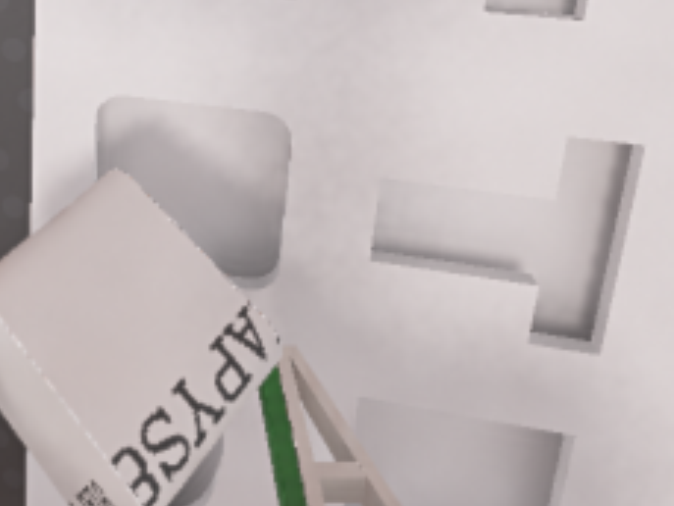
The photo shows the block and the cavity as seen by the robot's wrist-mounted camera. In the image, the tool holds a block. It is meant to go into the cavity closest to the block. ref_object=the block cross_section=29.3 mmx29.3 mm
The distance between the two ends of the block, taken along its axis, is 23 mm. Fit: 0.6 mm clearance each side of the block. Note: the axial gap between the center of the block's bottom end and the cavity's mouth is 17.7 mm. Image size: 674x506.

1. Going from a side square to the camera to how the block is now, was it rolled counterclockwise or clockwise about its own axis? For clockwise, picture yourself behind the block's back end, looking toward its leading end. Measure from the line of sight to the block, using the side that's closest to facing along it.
Counterclockwise
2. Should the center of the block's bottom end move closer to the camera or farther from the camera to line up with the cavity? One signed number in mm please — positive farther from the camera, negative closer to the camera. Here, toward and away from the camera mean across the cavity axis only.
-4.2
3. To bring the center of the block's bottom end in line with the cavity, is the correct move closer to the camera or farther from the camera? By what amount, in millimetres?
Closer, 4.2 mm
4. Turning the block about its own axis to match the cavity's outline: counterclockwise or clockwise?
Counterclockwise
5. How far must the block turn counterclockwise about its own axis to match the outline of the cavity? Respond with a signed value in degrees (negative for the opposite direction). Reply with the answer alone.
24.5
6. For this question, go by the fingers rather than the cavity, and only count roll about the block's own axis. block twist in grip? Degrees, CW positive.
+15.6°
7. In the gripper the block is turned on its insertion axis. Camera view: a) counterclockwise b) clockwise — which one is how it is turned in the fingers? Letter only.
b
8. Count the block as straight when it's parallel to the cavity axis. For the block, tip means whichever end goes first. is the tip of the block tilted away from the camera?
no
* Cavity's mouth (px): (187, 193)
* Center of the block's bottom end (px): (168, 288)
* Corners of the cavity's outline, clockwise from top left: (96, 92), (295, 115), (277, 294), (89, 264)
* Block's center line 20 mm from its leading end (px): (56, 404)
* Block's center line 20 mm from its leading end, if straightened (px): (145, 409)
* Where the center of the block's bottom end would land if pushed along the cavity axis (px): (182, 216)
